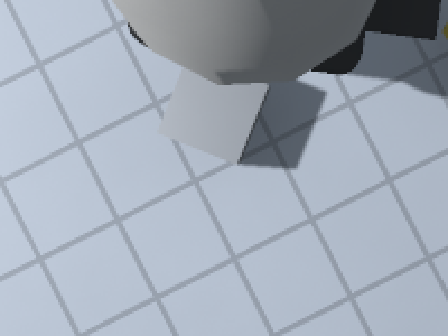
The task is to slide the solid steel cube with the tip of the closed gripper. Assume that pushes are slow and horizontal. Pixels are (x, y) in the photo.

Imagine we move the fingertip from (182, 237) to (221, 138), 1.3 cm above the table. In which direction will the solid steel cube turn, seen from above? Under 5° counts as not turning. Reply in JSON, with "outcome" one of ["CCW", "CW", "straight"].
{"outcome": "CCW"}
